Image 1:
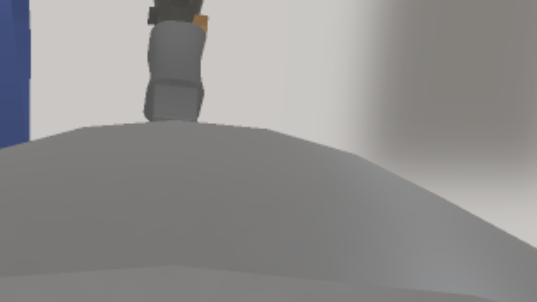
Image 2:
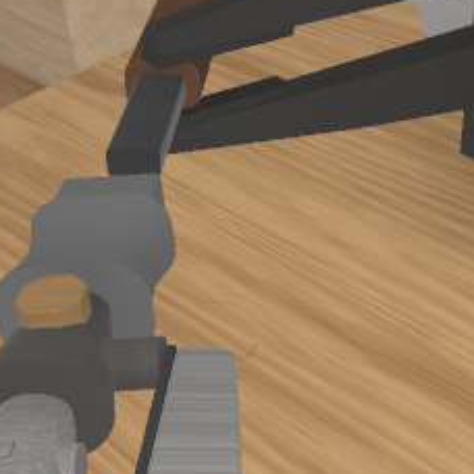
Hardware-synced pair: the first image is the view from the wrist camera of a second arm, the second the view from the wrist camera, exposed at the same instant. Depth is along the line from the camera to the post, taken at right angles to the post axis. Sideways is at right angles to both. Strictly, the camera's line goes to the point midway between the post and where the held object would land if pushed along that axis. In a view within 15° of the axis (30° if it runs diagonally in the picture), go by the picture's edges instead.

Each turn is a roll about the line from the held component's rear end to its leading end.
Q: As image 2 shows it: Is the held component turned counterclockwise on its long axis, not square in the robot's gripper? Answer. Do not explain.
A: yes
